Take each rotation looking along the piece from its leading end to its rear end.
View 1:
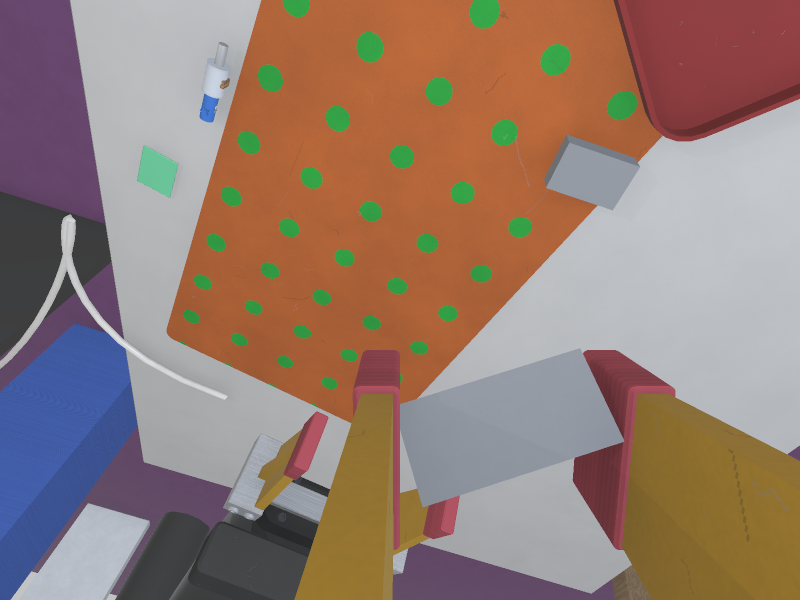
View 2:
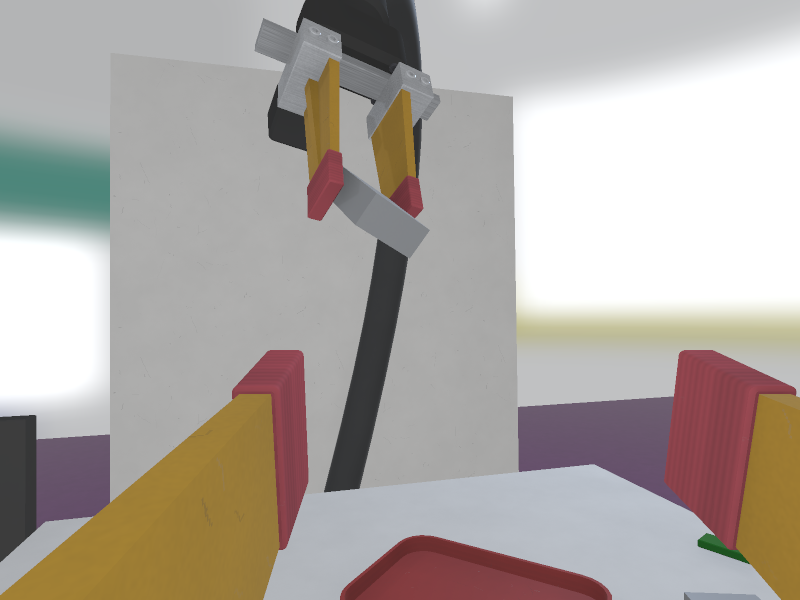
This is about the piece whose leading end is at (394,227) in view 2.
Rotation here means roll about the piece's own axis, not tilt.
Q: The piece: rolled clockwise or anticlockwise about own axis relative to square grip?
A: Clockwise
